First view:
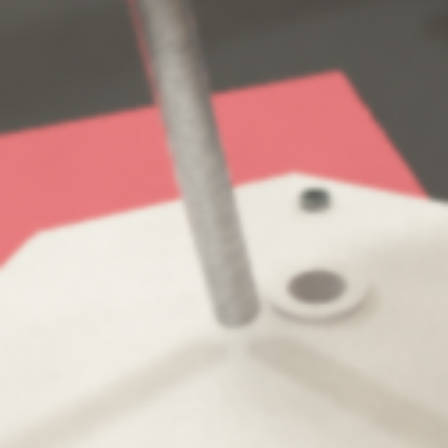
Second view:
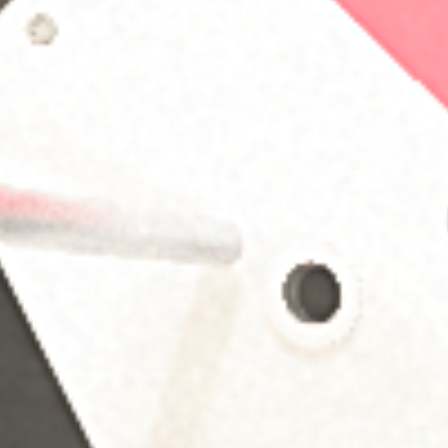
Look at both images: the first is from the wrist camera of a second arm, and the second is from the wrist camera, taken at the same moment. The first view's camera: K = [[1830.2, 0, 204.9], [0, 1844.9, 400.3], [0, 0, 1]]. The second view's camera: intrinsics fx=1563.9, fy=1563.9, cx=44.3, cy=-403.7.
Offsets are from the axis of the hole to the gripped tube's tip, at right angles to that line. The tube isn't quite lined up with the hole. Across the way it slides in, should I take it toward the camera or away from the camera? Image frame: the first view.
away
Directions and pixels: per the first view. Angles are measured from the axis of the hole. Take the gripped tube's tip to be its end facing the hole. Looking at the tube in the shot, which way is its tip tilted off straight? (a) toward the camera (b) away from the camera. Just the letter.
b
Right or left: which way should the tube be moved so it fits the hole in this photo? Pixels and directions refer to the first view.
right
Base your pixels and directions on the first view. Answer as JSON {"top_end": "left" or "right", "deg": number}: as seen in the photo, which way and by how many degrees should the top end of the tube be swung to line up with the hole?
{"top_end": "right", "deg": 6.5}
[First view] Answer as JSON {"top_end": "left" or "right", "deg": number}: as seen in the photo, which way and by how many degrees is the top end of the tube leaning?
{"top_end": "left", "deg": 6.5}
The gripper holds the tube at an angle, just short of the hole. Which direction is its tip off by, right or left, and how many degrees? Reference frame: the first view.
Right, 6.5 degrees
